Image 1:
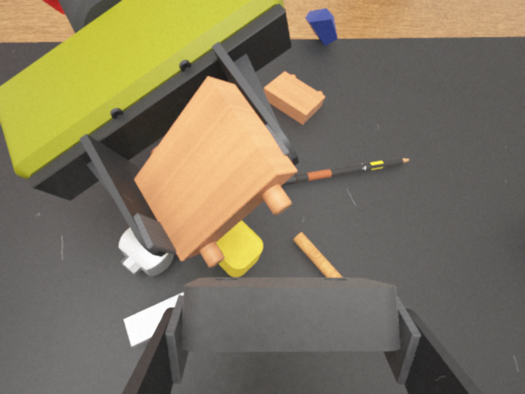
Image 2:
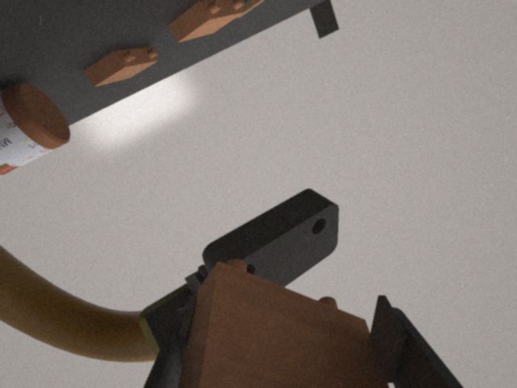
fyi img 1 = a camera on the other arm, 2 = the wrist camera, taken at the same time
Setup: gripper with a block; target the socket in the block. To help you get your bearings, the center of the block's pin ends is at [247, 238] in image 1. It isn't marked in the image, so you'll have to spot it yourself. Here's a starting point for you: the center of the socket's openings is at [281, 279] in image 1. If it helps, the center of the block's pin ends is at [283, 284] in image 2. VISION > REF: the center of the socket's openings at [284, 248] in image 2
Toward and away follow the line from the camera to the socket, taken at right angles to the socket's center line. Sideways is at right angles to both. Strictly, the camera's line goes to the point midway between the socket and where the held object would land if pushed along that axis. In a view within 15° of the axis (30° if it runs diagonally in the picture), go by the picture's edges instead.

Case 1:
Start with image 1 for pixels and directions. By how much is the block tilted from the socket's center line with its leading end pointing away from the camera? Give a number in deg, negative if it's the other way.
-4

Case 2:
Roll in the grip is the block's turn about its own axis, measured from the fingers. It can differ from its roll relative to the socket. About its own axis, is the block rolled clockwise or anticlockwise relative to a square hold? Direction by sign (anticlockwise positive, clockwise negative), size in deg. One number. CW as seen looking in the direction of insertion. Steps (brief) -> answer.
Across its leading end, its midline runs from [212, 267] to [291, 203]
Square in the fingers, that would run from [196, 273] to [299, 203]
So it's rolled about 30° clockwise
Answer: -30

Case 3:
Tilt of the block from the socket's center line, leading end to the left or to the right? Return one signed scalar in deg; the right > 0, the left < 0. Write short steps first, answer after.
Leading end at [247, 238]
30 mm back along its center line: [205, 172]
If it were straight, that would be at [248, 158]
The difference has a component of 43.8 px to the left
At about 2.64 px/mm, that's 43.8 / 2.64 = 16.6 mm
Its tail end leans asin(16.6 / 30) = 34° that way, so its leading end points to the right
Answer: +34

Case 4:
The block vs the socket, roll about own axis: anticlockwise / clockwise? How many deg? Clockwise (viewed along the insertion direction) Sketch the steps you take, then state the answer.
Across its leading end, its midline runs from [212, 267] to [291, 203]
Matched to the socket, that would run from [193, 274] to [298, 205]
So it's rolled about 39° clockwise
Answer: clockwise, 39 degrees

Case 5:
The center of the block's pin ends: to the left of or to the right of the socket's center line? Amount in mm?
left, 11.9 mm

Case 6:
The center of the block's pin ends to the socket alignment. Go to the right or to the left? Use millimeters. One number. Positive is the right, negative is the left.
+11.9

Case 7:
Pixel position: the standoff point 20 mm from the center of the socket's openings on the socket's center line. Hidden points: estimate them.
[280, 221]

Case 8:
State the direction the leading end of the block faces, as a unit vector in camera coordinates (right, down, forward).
[0.55, 0.81, -0.21]

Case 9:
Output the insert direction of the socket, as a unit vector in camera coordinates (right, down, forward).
[0.00, 0.98, -0.19]

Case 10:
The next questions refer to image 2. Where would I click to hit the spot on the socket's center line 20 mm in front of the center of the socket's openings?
[320, 279]

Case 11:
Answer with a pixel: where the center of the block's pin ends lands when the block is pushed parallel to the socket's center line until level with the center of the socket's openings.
[260, 261]

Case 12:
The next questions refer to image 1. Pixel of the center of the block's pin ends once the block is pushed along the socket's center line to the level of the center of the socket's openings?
[247, 278]
